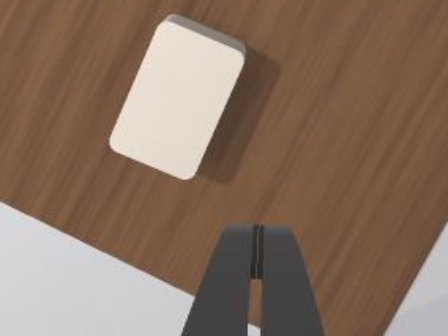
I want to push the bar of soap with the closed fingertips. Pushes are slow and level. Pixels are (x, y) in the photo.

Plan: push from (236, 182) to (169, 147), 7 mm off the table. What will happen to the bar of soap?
It slides, and turns clockwise by about 25° (seen from above).
